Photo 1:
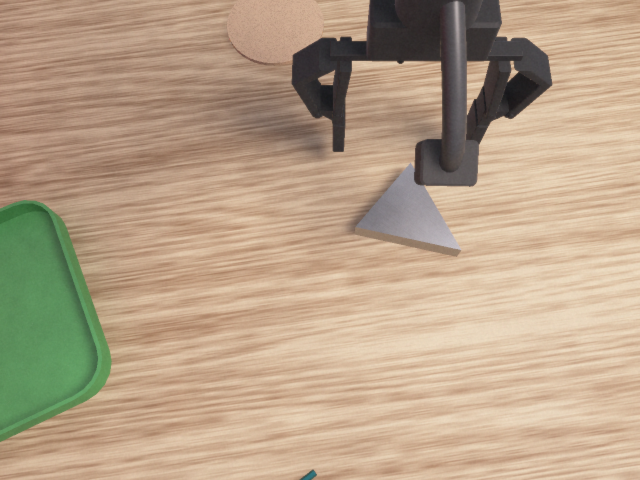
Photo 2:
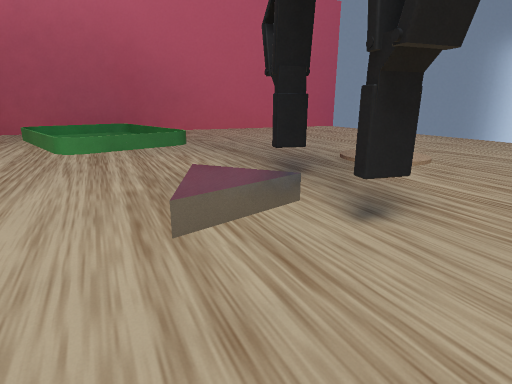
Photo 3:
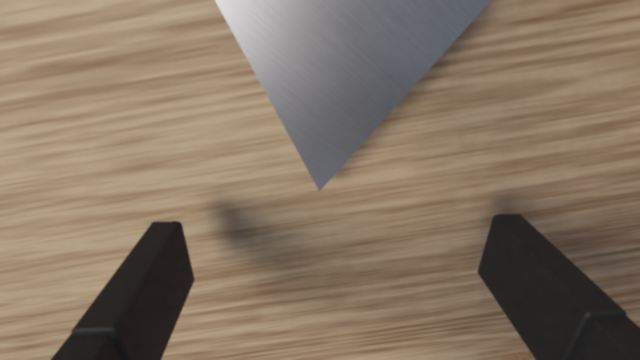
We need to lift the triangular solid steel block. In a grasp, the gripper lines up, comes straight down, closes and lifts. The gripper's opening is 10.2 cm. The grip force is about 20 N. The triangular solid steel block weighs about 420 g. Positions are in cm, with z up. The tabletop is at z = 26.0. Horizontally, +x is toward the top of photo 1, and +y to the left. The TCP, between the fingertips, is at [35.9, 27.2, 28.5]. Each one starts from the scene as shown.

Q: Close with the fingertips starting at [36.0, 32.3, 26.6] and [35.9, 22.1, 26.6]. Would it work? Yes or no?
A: No

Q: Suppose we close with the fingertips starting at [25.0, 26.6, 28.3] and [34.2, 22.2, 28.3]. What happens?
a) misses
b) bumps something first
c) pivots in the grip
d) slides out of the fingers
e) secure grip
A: a

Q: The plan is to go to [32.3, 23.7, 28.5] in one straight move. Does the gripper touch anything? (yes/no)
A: no
